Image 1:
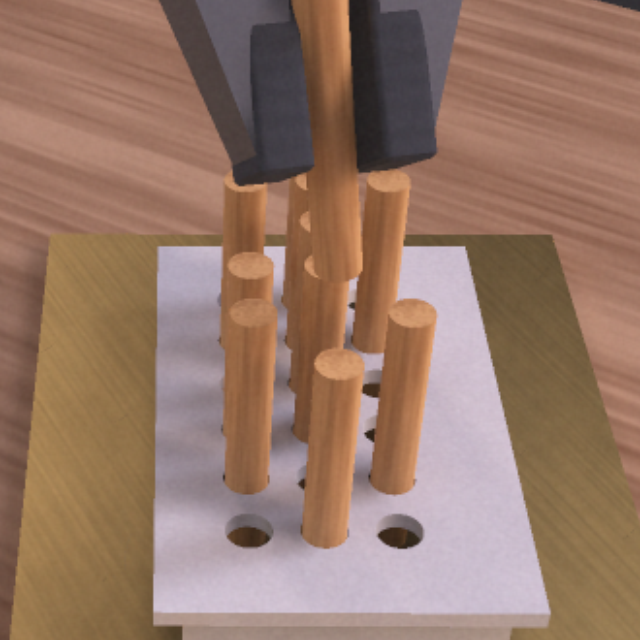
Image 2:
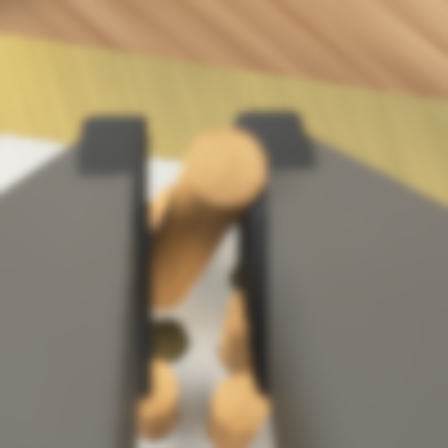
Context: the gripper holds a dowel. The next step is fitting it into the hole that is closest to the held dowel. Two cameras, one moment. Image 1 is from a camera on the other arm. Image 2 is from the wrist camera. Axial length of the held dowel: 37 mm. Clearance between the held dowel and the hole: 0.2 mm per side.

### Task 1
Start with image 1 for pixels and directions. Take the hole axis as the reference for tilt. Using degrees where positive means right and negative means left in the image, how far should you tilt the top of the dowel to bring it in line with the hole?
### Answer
7°
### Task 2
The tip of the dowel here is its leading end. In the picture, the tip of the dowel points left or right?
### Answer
right
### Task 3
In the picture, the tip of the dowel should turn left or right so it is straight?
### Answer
left
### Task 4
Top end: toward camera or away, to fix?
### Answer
away
